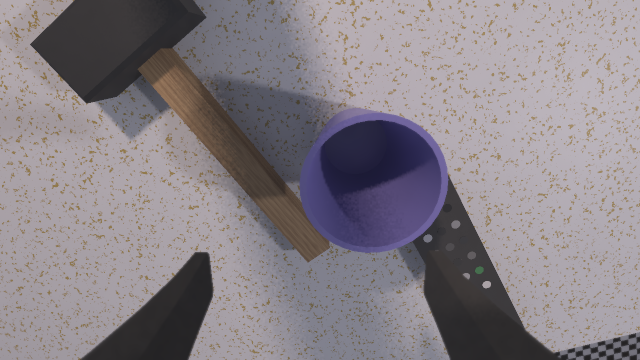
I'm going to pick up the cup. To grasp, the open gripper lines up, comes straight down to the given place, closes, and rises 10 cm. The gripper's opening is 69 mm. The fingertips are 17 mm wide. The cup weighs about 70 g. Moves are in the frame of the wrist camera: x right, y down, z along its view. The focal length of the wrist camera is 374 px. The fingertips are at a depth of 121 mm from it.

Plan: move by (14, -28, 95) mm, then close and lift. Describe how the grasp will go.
It's held firmly, and lifts cleanly.
